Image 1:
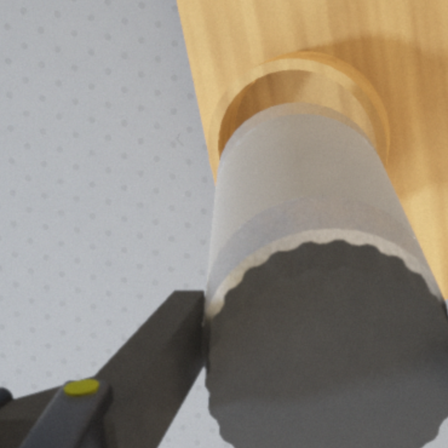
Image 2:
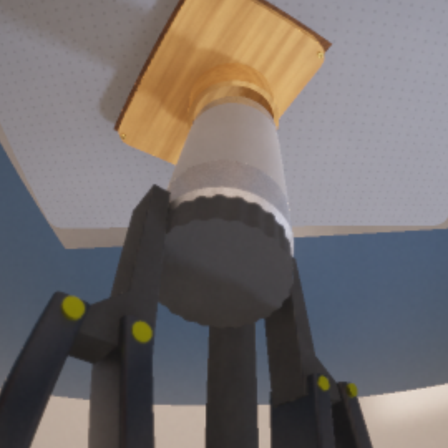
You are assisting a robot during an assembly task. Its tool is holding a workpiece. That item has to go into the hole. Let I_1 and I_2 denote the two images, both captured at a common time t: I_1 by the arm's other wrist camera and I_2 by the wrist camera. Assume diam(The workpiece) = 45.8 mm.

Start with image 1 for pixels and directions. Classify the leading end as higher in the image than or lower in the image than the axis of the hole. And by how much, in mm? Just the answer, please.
lower, 4 mm
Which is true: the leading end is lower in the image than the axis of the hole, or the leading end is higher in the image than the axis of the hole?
lower
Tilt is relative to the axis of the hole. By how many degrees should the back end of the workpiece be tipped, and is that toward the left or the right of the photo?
10°, toward the left.
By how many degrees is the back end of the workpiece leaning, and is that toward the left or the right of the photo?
10°, toward the right.
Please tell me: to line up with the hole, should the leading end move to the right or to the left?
left
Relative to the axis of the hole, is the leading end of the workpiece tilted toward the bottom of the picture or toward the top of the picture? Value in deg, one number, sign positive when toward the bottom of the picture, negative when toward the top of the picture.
-6
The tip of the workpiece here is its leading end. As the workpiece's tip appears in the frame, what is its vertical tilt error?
Tip tilted up
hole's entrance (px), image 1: (297, 151)
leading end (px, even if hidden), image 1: (300, 182)
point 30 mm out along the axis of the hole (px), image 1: (282, 171)
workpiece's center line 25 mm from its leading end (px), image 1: (306, 212)
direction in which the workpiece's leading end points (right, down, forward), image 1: [-0.18, -0.43, 0.88]
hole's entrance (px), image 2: (233, 121)
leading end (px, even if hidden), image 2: (234, 135)
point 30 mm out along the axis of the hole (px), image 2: (235, 150)
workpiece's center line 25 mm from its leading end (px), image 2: (232, 155)
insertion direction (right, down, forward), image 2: [-0.03, -0.73, 0.68]
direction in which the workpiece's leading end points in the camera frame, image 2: [0.05, -0.59, 0.81]
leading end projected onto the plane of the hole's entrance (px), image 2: (232, 113)
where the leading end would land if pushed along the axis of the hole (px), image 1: (311, 164)
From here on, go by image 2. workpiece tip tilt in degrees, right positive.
4
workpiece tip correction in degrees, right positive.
-4
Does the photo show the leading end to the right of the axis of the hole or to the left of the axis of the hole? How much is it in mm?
0 mm
